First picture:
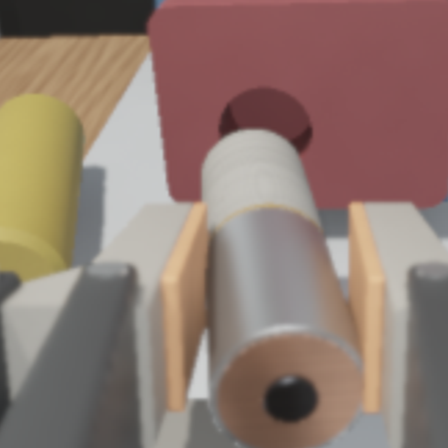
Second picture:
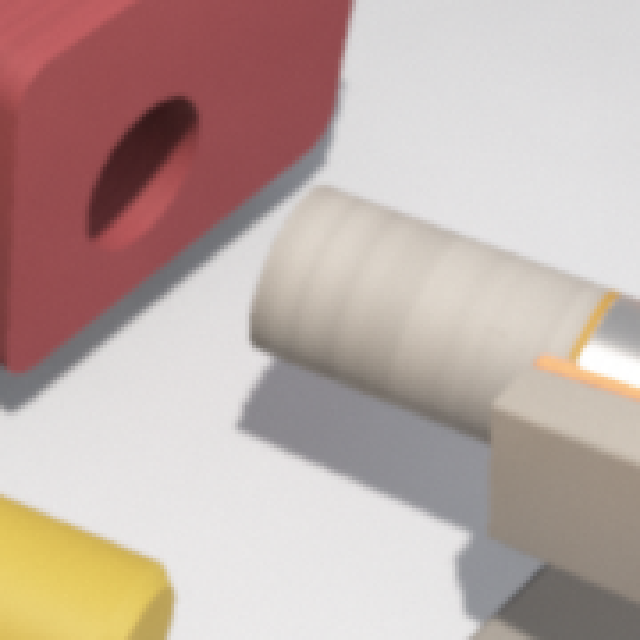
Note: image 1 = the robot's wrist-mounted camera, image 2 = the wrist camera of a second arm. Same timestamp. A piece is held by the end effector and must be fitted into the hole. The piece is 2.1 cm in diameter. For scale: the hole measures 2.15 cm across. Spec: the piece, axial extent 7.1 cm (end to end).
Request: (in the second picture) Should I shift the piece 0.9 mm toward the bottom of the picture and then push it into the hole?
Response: Not yet. That move goes the wrong way. Swing the piece's back end 9° toward the bottom of the picture and 6° to the near side, pivoting on its tip. Move the piece 0.9 mm toward the top of the picture. Then slide it straight in.
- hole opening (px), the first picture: (265, 132)
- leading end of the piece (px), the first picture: (252, 177)
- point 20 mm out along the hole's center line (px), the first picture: (256, 169)
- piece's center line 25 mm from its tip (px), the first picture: (262, 233)
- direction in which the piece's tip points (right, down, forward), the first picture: [-0.10, -0.45, 0.89]
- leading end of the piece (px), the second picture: (288, 266)
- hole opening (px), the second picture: (143, 175)
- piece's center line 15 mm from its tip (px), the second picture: (407, 313)
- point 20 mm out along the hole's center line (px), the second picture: (275, 250)
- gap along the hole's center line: 22.3 mm
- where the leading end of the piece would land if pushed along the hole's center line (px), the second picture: (140, 181)
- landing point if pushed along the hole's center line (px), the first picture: (263, 135)
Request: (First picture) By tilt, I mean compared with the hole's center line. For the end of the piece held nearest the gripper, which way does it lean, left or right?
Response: right
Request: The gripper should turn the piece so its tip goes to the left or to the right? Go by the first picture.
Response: So the tip goes to the right.
